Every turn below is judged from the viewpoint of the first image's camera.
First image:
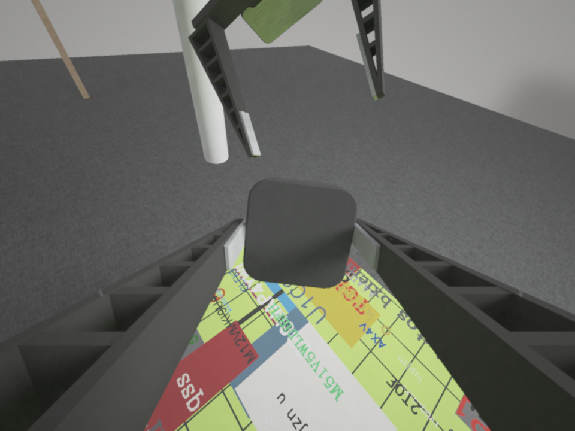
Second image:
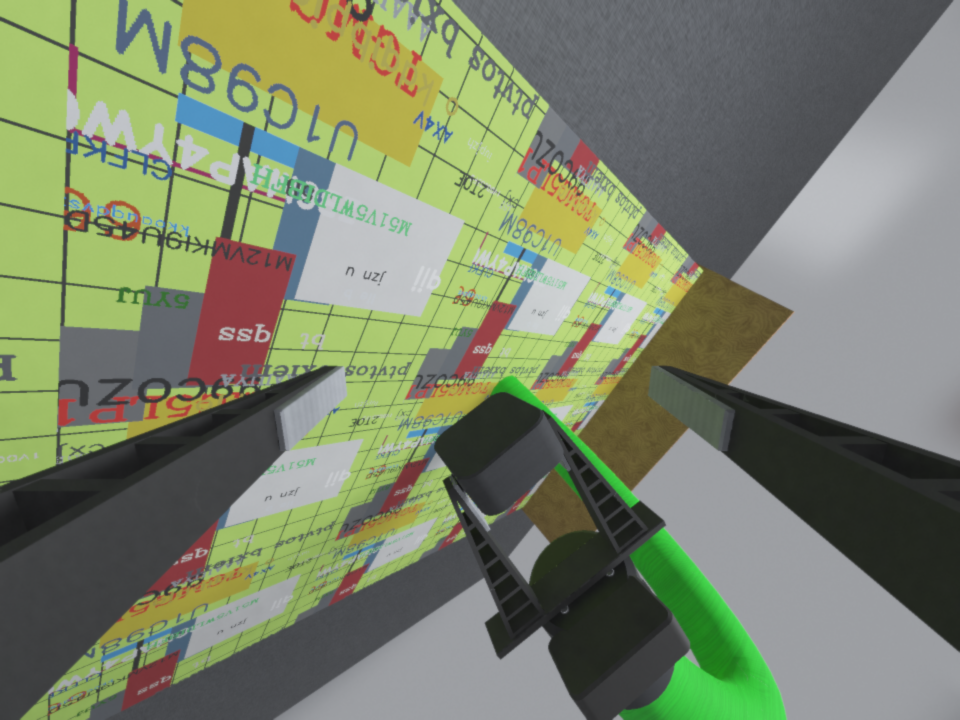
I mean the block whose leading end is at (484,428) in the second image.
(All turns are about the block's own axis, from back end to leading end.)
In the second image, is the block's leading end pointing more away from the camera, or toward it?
Toward
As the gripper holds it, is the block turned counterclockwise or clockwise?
Clockwise
